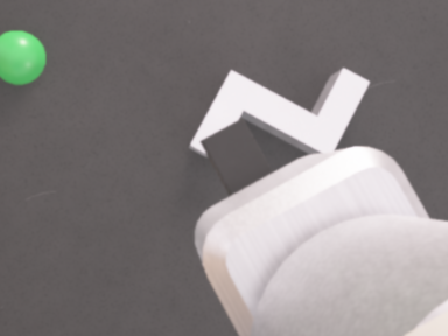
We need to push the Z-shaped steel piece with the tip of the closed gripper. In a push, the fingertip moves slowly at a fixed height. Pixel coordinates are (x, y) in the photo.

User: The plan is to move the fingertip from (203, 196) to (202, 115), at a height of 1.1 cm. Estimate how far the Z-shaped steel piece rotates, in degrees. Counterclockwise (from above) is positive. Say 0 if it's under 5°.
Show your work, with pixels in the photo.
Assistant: In the photo, it goes mostly up.
The center of mass is at (276, 116).
The push's line passes left of the center of mass.
Pushing up, left of the center of mass, turns it clockwise.
Answer: -25
